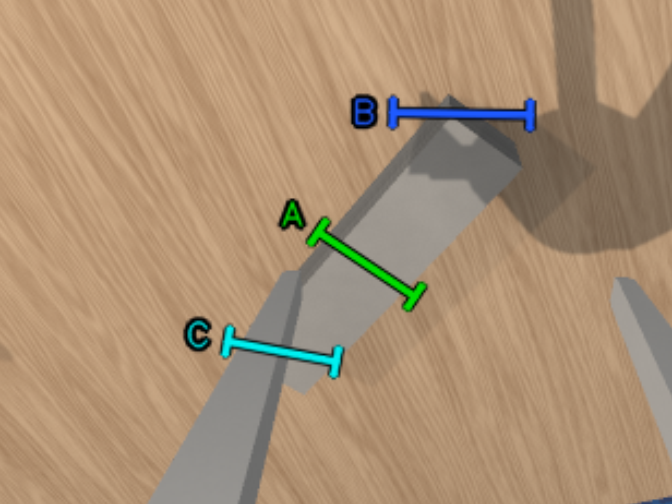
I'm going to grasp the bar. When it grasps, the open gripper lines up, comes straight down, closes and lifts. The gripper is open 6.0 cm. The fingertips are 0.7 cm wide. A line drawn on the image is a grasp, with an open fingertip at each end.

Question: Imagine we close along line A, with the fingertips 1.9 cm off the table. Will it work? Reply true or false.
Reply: true
